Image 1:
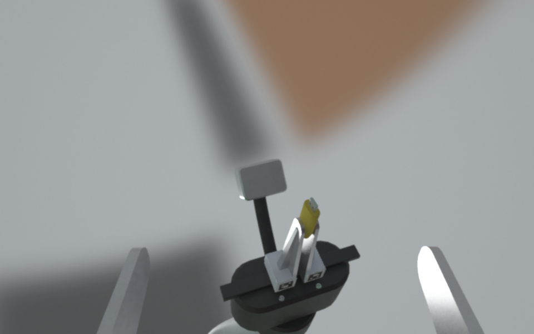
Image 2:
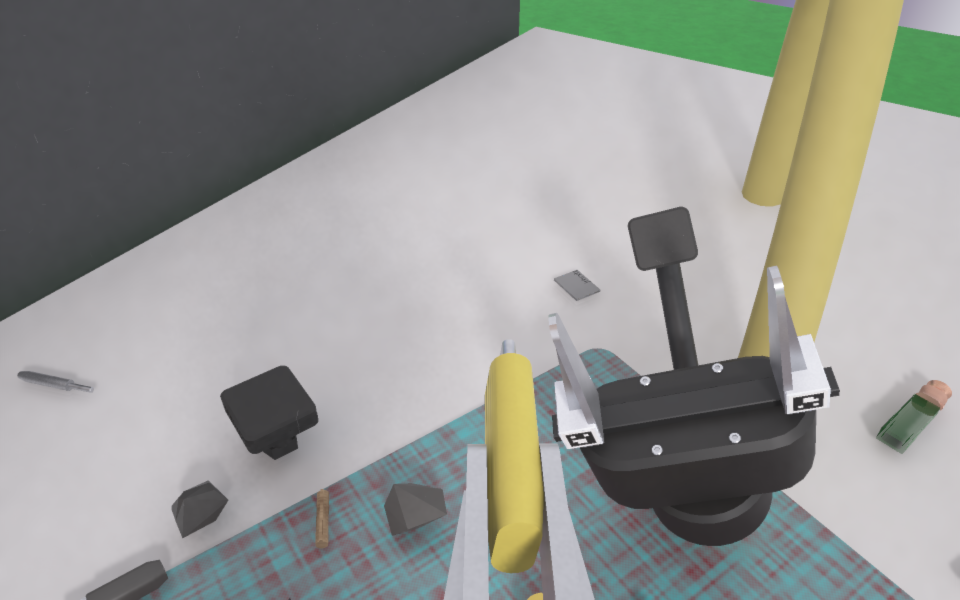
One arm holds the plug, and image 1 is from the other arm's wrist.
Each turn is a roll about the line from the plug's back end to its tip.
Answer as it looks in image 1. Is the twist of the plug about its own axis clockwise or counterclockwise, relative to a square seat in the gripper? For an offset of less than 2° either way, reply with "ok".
counterclockwise
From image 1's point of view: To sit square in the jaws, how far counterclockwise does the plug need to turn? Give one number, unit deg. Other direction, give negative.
-7
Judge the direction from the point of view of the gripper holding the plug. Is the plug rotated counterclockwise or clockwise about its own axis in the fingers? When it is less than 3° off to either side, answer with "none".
clockwise
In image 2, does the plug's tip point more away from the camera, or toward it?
away
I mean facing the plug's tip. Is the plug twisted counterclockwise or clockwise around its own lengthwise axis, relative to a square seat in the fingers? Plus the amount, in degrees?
counterclockwise, 7°
